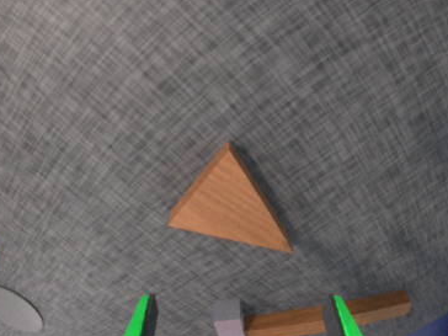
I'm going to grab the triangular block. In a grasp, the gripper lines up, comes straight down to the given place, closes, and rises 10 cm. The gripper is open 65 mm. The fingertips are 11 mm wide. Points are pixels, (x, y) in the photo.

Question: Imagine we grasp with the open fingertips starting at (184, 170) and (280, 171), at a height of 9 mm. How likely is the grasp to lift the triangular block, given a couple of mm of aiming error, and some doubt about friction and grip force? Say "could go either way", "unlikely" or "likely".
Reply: could go either way
